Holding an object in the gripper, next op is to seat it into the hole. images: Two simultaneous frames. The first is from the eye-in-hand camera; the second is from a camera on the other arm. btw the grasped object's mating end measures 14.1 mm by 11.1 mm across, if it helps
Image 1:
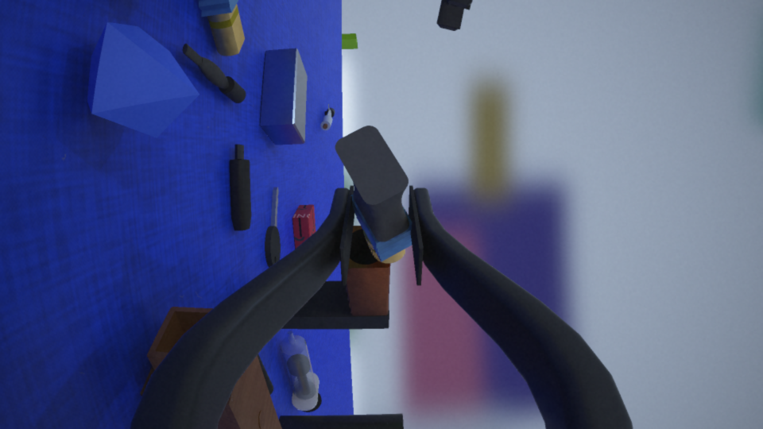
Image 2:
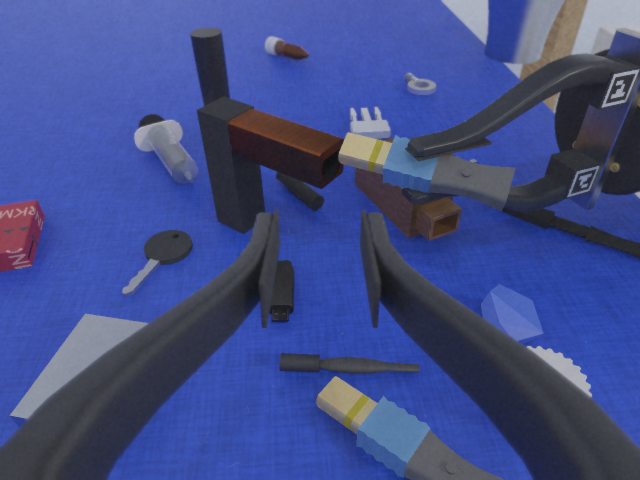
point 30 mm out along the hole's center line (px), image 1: [362, 202]
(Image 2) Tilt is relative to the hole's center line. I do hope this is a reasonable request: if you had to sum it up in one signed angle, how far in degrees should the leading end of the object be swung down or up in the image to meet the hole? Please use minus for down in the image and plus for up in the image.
+5°
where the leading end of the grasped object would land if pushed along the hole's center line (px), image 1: [388, 251]
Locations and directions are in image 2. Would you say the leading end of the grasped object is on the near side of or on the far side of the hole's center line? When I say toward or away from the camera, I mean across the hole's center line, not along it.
near side
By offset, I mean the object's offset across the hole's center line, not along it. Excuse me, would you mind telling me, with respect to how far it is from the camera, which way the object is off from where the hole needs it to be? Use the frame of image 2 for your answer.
Too near the camera
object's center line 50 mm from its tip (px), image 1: [378, 199]
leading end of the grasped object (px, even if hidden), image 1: [388, 245]
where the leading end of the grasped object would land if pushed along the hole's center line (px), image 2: [335, 144]
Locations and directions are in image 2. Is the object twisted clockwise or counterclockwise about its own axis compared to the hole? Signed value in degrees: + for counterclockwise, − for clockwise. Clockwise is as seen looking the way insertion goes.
27
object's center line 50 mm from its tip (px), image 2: [454, 175]
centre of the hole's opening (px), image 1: [365, 246]
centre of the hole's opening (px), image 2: [332, 163]
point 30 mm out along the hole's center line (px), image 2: [388, 184]
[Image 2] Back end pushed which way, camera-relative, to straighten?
Toward the camera.
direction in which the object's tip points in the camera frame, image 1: [0.07, 0.31, 0.95]
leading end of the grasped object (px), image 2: [343, 147]
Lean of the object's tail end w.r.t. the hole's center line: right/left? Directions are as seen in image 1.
left
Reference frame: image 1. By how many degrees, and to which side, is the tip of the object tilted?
4° to the right
